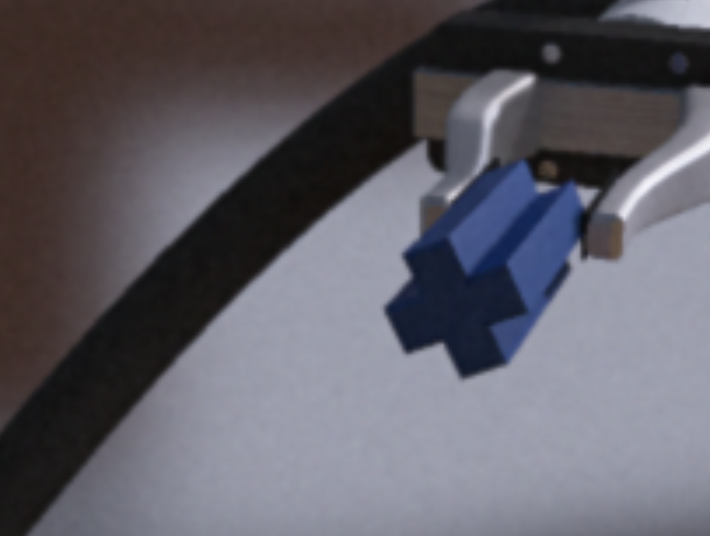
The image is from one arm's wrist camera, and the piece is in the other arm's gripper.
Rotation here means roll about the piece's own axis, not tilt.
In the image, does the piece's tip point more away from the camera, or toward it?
Toward
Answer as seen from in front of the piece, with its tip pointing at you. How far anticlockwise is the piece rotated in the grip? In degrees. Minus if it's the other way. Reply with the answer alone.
26
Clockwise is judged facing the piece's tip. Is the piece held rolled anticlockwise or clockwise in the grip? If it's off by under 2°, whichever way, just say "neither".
Anticlockwise
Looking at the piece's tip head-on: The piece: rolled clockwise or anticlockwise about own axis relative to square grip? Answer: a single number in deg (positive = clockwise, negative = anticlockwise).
-26
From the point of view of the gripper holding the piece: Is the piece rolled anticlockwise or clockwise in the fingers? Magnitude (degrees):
26° clockwise
